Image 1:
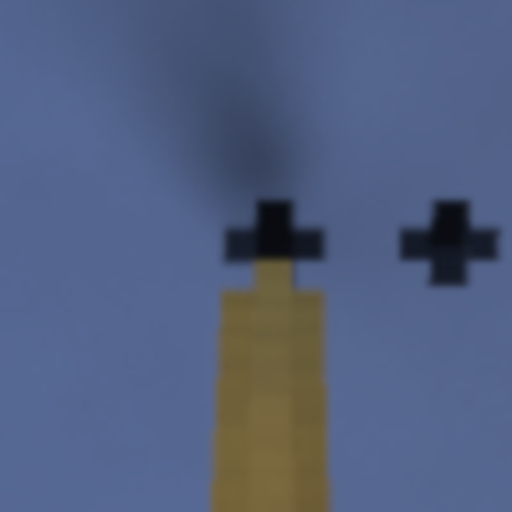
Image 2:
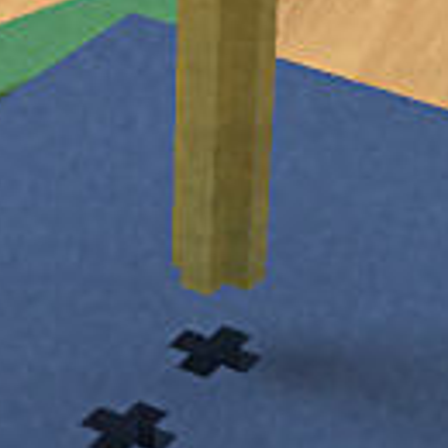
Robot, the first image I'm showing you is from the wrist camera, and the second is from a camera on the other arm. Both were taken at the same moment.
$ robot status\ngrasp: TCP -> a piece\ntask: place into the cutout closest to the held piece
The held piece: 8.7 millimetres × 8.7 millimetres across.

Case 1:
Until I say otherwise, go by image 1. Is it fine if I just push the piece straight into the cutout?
Yes. It's lined up and straight, so guide it straight in.
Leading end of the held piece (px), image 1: (272, 306)
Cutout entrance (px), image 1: (274, 244)
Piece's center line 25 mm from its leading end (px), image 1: (269, 499)
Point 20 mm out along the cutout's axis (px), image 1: (271, 382)
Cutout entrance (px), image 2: (214, 351)
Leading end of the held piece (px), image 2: (218, 270)
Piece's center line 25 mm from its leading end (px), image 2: (226, 45)
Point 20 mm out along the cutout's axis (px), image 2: (220, 179)
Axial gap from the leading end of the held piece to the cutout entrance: 9.6 mm
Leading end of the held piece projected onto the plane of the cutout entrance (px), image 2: (215, 351)
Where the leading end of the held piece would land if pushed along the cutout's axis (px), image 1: (273, 244)
